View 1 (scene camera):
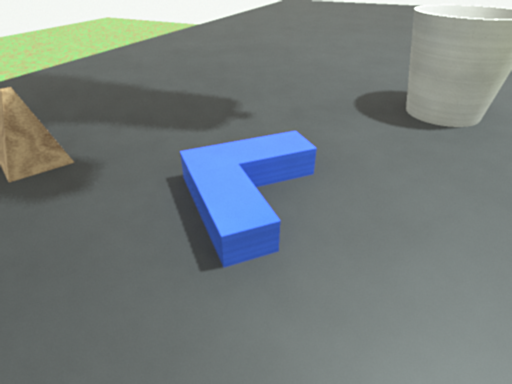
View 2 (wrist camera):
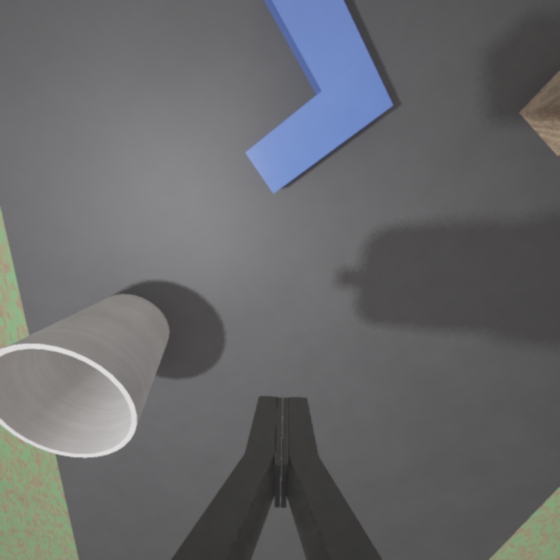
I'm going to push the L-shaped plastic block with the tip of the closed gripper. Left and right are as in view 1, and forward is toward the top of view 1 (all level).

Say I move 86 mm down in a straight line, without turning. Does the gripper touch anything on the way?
No
